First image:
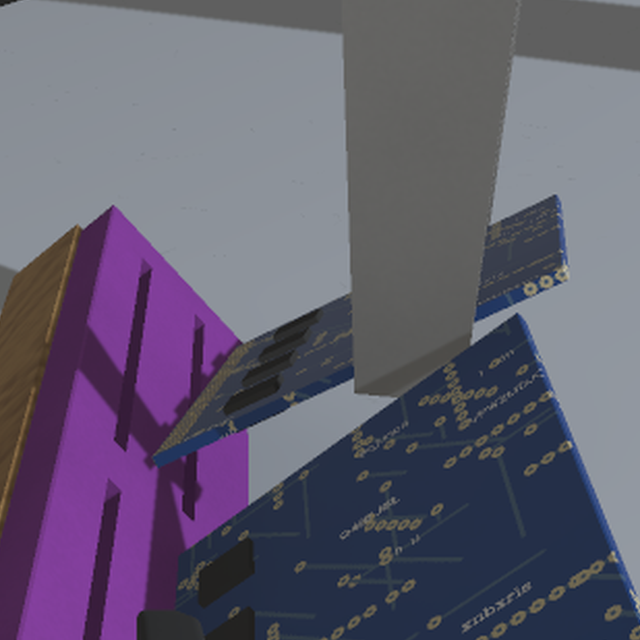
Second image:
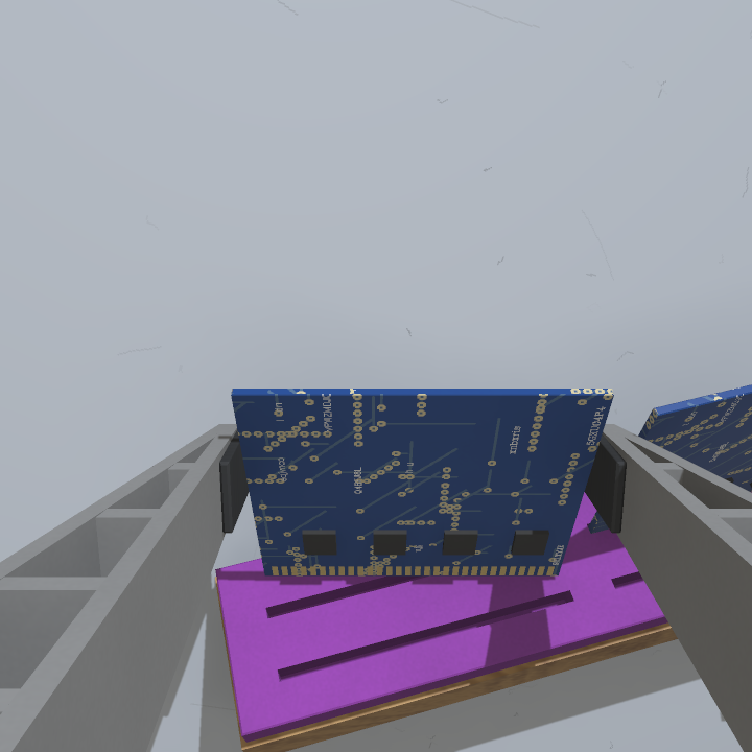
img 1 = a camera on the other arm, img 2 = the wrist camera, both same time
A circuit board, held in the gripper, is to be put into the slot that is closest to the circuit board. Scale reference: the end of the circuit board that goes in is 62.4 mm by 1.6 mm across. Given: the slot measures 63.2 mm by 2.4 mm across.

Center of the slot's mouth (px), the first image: (194, 405)
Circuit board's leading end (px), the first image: (201, 400)
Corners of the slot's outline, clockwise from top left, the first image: (195, 314), (204, 324), (194, 521), (181, 509)
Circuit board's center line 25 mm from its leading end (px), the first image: (355, 327)
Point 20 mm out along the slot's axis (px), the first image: (301, 325)
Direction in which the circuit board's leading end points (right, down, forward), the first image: [-0.84, 0.44, 0.33]
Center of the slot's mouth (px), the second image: (411, 575)
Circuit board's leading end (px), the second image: (411, 573)
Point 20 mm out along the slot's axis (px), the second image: (414, 539)
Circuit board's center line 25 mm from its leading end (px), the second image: (415, 503)
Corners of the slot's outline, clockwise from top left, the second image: (267, 607), (545, 534), (549, 544), (269, 618)
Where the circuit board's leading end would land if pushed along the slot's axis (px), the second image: (411, 575)
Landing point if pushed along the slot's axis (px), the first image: (194, 405)
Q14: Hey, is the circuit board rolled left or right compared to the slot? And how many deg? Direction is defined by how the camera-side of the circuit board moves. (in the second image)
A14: 14.9° left
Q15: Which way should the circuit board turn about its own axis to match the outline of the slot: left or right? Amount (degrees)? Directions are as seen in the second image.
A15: 14.9° right
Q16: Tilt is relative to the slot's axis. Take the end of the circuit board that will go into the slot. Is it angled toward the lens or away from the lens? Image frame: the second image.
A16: Toward the lens
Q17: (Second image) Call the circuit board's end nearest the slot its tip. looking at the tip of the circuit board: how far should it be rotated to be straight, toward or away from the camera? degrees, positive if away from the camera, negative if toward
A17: +11.2°
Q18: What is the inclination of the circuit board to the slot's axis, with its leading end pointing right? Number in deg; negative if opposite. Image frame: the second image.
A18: 1.1
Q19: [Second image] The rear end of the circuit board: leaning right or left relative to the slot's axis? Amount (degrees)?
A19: 1.1° left
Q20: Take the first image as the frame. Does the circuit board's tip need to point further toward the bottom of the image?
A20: Yes
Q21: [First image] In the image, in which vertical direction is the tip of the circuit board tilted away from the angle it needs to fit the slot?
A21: Up
